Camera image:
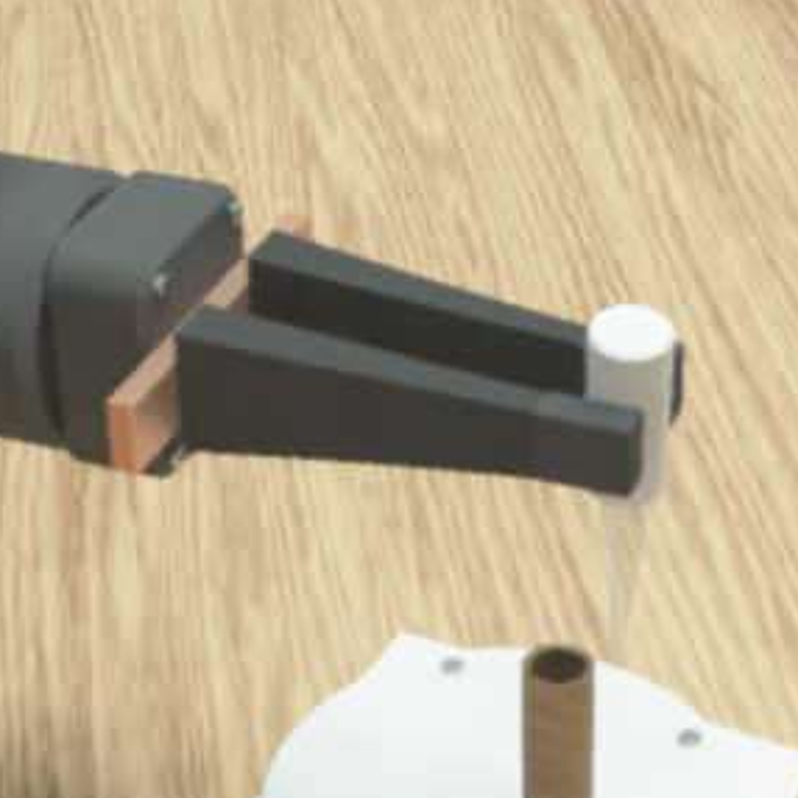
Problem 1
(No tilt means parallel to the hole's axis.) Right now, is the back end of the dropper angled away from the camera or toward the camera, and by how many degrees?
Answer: Toward the camera, 9 degrees
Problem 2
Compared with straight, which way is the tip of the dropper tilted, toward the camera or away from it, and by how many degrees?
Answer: Away from the camera, 9°
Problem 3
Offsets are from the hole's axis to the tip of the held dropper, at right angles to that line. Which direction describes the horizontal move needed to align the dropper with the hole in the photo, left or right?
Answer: Left
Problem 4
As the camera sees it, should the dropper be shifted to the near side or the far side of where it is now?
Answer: the near side
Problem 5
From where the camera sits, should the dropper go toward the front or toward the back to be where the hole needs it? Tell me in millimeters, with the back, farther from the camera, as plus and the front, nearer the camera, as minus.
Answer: -3.2 mm
